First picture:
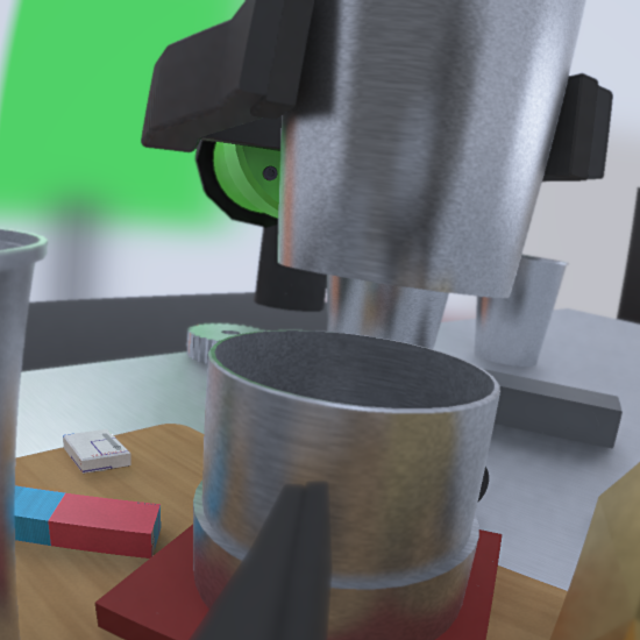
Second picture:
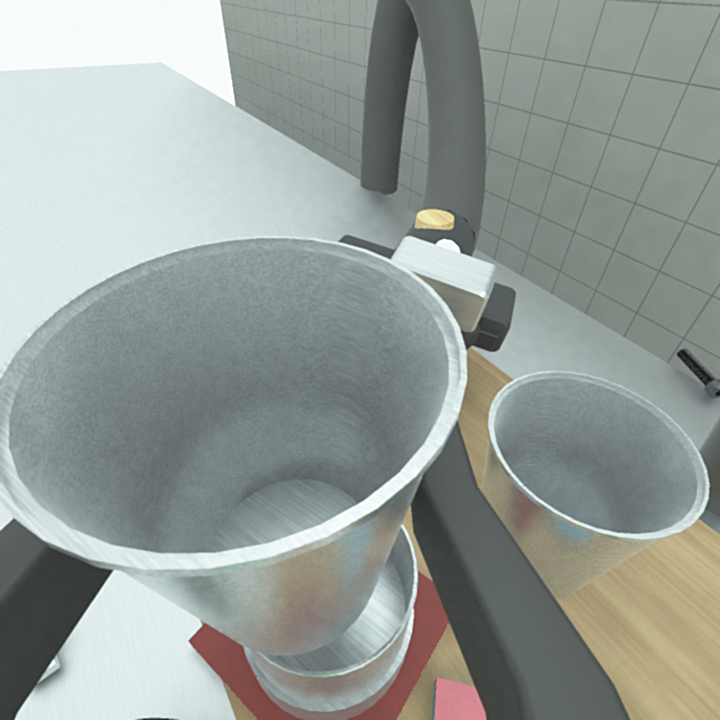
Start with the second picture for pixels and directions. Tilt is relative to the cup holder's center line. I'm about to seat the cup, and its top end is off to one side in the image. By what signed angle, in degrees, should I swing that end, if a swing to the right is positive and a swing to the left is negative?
2°

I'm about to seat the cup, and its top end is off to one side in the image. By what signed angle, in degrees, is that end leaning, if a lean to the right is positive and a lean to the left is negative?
-2°

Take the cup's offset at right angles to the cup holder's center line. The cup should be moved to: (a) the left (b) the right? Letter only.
b

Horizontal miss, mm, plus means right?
-9.3 mm

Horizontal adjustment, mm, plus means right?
9.3 mm

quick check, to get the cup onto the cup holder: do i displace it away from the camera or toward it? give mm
away from the camera, 3.1 mm
